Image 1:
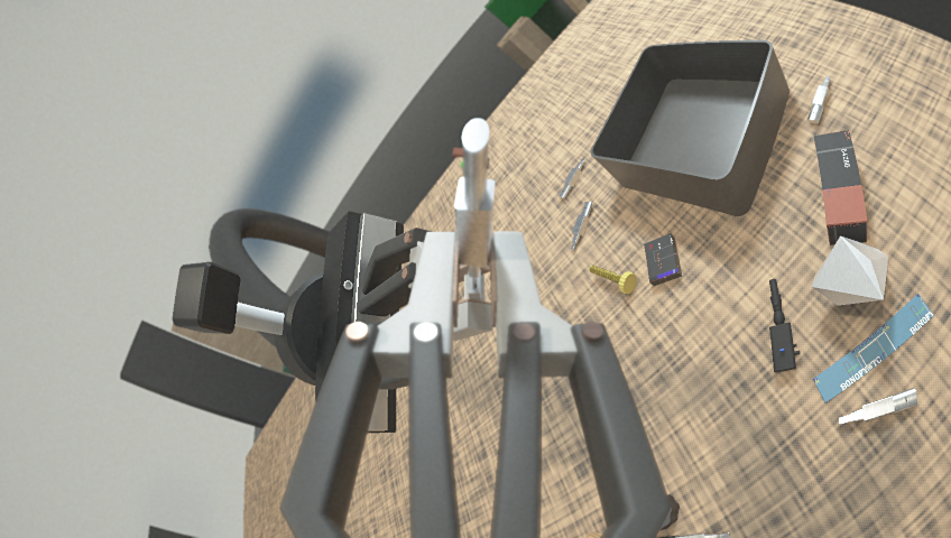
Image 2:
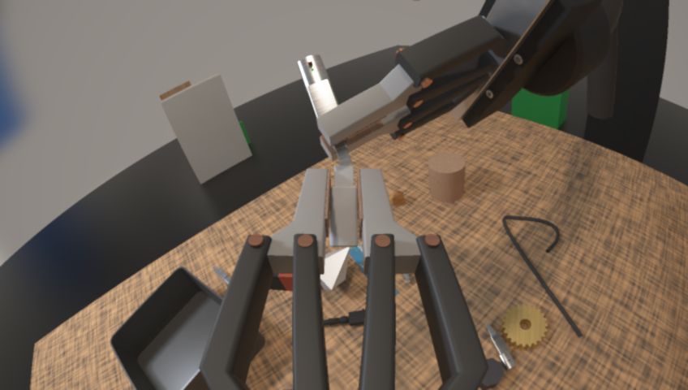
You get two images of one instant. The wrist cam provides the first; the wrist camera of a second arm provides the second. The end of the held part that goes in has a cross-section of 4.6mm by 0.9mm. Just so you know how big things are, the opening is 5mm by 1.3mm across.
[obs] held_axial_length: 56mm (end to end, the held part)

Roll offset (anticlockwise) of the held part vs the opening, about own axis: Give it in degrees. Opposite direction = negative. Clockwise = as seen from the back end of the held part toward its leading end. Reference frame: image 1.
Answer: -6
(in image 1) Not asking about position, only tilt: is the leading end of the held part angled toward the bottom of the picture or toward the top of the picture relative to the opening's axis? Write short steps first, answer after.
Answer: Leading end at (474, 283)
50 mm back along its center line: (475, 156)
If it were straight, that would be at (474, 219)
The difference has a component of 68.5 px toward the top of the picture
At about 4.34 px/mm, that's 68.5 / 4.34 = 15.8 mm
Its back end leans asin(15.8 / 50) = 18° that way, so its leading end points toward the bottom of the picture
Answer: Down
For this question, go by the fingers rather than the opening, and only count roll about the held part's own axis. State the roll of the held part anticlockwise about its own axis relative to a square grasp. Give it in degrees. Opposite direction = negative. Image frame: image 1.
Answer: -6
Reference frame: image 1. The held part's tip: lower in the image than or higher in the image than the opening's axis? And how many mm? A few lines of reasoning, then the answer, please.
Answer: Leading end at (474, 283), opening at (474, 280)
Gap along the axis ≈ 0.8 mm
Pushed straight in, it lands at (474, 284)
Its miss has a component of 3.6 px toward the bottom of the picture
Scale that way ≈ 3.11 px/mm
Offset = 3.6 / 3.11 = 1.2 mm
Answer: 1.2 mm lower
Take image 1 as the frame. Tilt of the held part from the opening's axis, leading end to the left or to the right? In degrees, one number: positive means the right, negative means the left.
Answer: 0
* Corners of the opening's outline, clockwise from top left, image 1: (472, 273), (476, 273), (476, 288), (472, 288)
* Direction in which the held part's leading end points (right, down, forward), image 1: [-0.01, 0.57, 0.82]
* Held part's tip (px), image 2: (346, 165)
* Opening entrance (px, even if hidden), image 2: (343, 167)
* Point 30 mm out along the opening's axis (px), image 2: (343, 101)
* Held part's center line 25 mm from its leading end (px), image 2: (328, 112)
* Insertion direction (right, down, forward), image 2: [0.00, 0.98, -0.21]
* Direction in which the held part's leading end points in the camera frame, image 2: [0.32, 0.93, -0.20]
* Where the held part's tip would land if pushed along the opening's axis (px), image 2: (346, 167)
